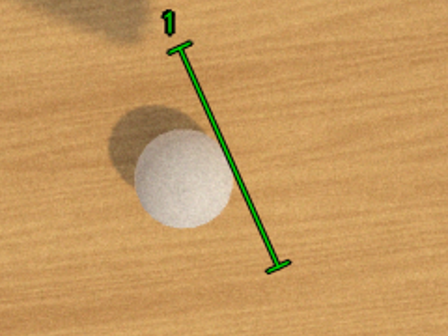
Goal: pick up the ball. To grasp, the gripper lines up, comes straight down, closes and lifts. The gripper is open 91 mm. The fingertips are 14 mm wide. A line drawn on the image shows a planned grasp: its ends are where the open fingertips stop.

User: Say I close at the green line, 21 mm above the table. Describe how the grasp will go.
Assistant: A finger catches its edge, and pushes it aside.
